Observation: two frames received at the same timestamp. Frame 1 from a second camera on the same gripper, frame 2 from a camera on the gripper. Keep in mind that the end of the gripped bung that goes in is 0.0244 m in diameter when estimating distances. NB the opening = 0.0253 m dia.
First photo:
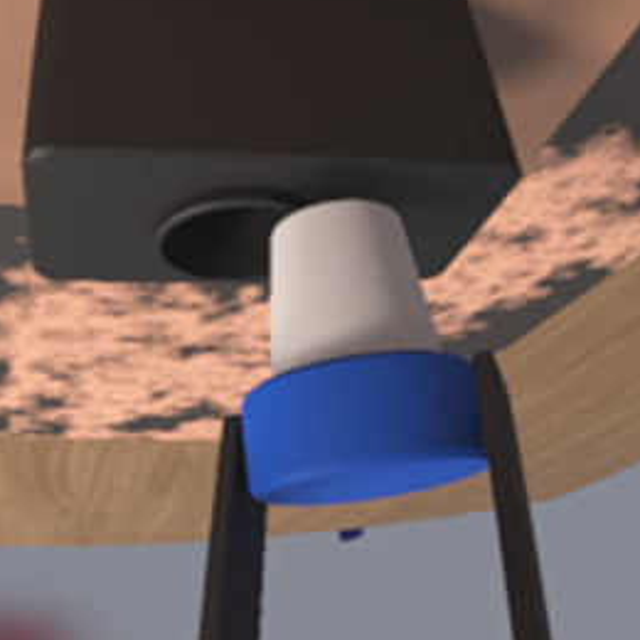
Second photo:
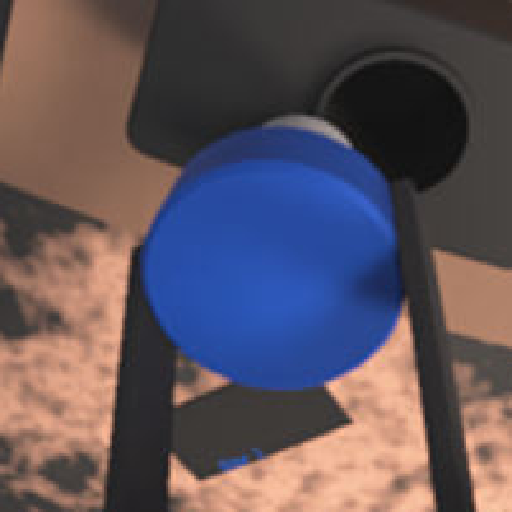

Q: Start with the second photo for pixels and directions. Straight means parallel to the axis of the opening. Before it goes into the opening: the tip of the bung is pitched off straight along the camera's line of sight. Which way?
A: Away from the lens
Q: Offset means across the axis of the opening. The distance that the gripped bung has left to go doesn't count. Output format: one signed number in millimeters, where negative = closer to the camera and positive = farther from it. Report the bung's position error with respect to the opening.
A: 8.0
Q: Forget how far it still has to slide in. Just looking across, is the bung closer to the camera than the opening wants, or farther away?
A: farther away
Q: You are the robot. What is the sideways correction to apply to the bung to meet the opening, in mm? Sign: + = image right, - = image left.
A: +15.4 mm
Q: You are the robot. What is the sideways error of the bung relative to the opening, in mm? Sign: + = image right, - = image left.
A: -15.4 mm
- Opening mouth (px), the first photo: (237, 245)
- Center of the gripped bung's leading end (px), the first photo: (336, 232)
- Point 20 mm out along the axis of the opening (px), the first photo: (249, 361)
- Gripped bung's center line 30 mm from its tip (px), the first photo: (365, 422)
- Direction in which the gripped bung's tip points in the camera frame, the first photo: [-0.15, -0.87, 0.47]
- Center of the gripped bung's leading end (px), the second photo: (298, 171)
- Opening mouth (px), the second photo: (394, 130)
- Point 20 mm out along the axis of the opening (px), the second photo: (395, 179)
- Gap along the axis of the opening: 3.5 mm
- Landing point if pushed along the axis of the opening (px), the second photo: (300, 163)
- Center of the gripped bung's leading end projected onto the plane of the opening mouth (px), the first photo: (333, 213)
